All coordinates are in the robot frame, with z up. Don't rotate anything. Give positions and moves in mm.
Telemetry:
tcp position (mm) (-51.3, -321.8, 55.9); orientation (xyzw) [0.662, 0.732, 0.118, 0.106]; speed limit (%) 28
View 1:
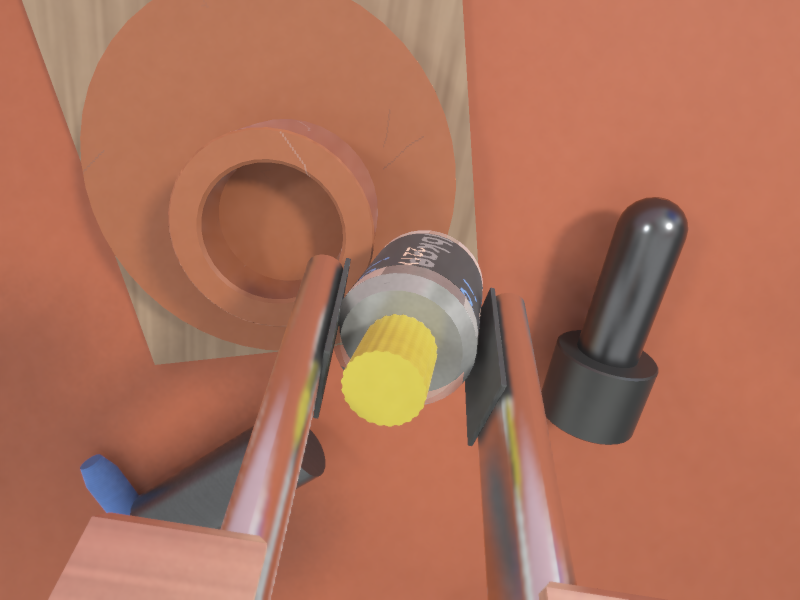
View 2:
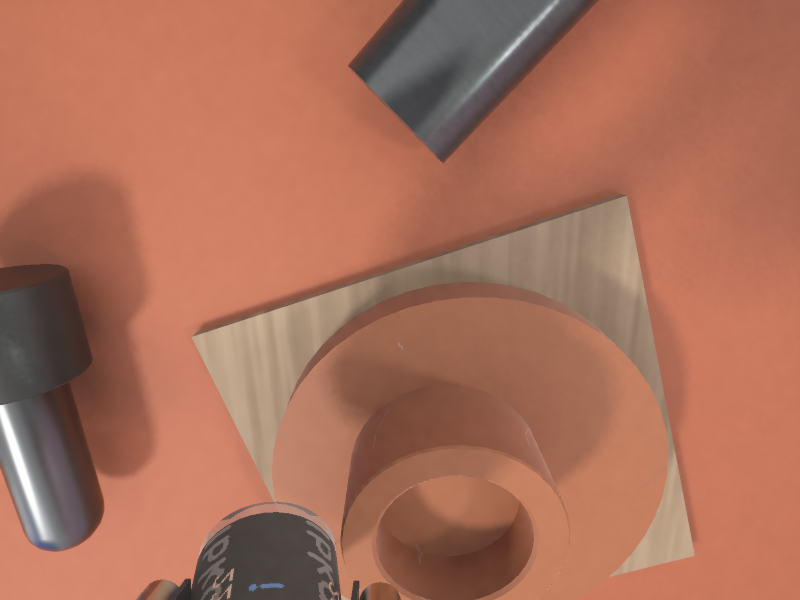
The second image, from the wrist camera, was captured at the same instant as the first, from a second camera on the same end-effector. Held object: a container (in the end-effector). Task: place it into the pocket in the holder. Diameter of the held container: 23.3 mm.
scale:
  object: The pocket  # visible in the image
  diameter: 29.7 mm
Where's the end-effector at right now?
(-51.3, -321.8, 55.9)
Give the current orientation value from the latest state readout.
[0.662, 0.732, 0.118, 0.106]
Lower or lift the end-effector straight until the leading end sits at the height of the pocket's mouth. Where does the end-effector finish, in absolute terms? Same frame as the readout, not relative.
(-51.3, -321.8, 52.5)
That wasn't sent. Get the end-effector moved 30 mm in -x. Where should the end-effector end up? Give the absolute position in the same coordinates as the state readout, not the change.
(-81.3, -321.8, 55.9)
